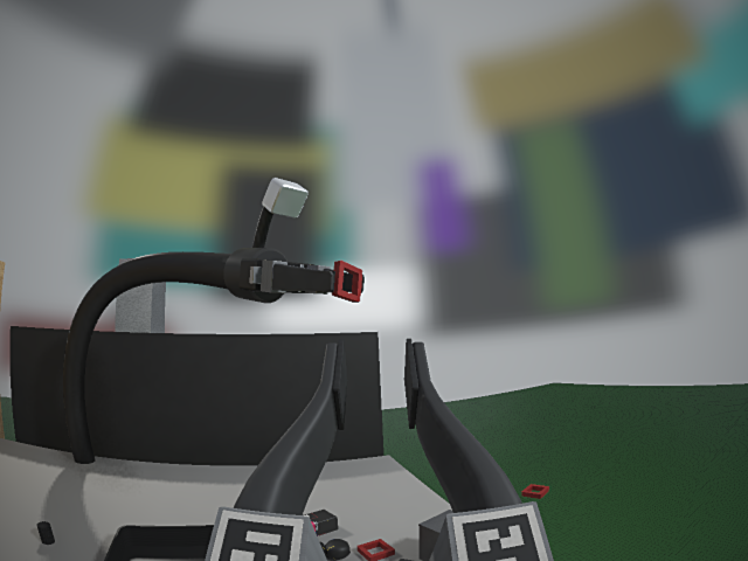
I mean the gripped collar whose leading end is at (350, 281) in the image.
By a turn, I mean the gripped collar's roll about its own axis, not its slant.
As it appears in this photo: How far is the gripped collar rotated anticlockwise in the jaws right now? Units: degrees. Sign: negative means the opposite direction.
-12.4
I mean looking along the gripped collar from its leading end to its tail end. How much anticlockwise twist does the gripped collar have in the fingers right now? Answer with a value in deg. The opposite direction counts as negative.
-12.4
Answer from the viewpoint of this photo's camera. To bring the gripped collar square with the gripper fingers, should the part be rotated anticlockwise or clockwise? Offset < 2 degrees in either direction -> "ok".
anticlockwise
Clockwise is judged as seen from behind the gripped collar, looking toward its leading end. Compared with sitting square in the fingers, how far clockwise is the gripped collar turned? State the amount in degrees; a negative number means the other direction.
-12.4
